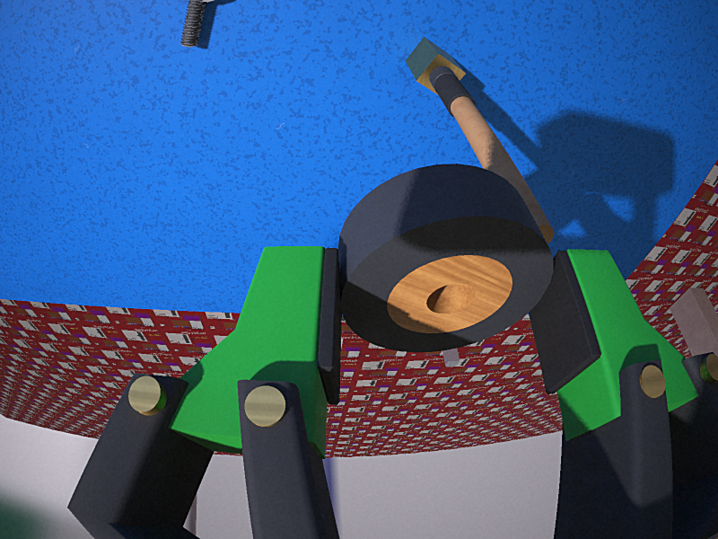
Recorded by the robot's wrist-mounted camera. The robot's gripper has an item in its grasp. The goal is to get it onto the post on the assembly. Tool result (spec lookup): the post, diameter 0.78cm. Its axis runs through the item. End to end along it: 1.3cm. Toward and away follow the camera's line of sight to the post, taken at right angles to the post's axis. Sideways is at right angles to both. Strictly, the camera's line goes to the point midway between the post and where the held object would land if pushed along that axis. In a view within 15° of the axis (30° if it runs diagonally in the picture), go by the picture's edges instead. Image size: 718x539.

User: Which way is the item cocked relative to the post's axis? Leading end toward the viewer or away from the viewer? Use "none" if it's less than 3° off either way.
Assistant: none
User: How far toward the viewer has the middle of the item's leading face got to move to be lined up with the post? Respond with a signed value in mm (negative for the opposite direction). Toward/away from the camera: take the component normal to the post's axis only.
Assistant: -15.4
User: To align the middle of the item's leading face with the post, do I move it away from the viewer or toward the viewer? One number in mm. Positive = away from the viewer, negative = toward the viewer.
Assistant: 15.4
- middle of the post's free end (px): (537, 238)
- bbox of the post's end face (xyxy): [520, 225, 554, 250]
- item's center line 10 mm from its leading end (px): (447, 286)
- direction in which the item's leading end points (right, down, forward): [-0.07, -0.77, 0.64]
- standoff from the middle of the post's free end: 3.9 mm
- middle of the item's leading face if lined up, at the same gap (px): (544, 252)
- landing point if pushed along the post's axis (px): (431, 227)
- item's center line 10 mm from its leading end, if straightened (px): (447, 287)
